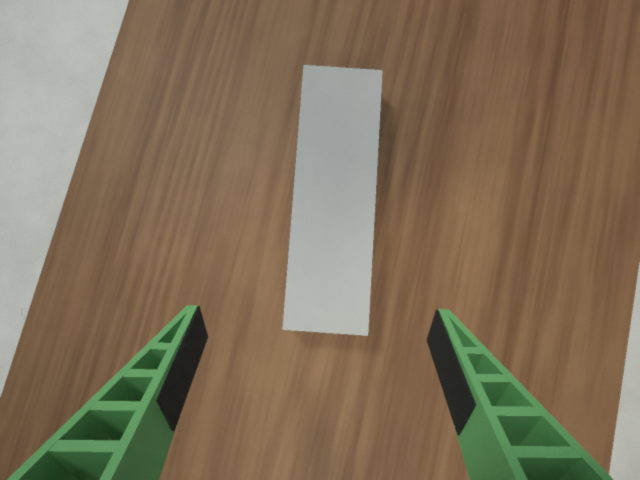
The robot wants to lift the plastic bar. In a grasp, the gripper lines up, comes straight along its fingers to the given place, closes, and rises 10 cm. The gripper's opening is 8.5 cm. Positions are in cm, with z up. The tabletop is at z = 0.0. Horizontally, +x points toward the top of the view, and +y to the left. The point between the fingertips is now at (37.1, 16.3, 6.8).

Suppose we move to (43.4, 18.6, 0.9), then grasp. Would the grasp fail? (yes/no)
yes

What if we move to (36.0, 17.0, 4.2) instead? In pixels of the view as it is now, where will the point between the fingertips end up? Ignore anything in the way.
(303, 340)

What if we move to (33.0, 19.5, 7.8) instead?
(224, 454)
